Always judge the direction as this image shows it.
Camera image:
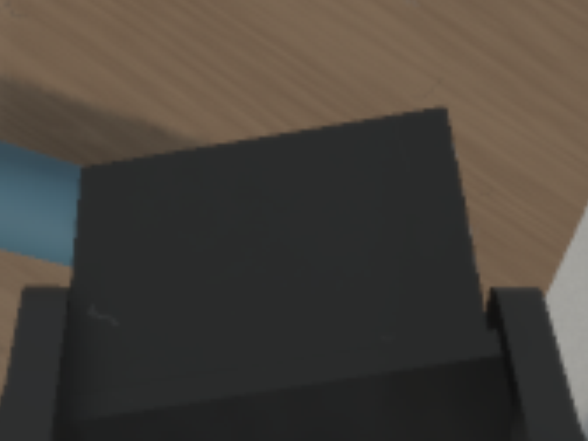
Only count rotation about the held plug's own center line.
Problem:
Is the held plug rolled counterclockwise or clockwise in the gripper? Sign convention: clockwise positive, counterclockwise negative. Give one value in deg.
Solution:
-13

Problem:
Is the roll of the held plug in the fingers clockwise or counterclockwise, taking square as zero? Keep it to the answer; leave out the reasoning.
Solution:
counterclockwise
